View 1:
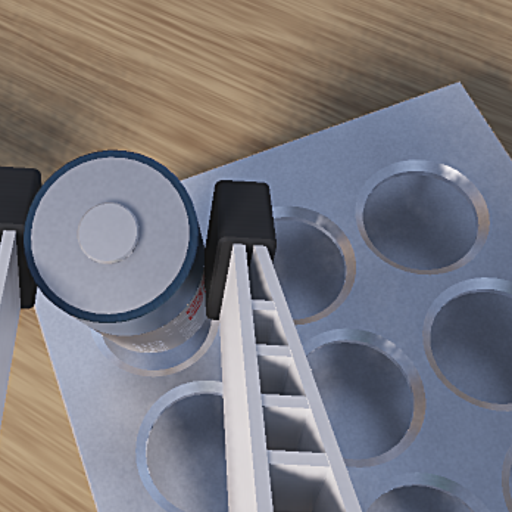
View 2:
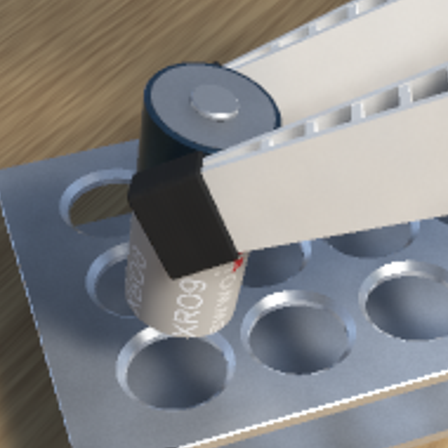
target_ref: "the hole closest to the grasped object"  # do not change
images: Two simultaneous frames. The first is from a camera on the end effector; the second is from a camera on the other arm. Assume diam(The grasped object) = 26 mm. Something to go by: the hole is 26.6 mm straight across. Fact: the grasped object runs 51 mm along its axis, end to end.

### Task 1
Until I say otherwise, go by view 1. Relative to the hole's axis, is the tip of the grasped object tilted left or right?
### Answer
right
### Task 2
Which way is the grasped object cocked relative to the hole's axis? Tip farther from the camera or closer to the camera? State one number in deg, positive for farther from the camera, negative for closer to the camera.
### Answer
+13
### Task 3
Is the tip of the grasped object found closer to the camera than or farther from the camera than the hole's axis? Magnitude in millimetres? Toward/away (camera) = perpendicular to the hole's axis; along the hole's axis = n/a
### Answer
closer, 3.8 mm
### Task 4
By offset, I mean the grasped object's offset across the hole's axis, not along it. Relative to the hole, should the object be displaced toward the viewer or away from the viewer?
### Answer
Away from the viewer
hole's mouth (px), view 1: (154, 312)
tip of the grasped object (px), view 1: (149, 289)
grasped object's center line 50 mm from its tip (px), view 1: (109, 234)
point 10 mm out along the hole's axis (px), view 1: (150, 296)
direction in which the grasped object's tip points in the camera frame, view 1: [0.13, 0.21, 0.97]
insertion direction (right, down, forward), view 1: [0.10, 0.43, 0.90]
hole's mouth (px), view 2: (175, 364)
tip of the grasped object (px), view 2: (180, 295)
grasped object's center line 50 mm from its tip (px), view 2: (214, 105)
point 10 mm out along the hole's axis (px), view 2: (171, 336)
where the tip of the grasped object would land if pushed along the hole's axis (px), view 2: (190, 361)
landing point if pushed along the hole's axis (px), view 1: (158, 327)
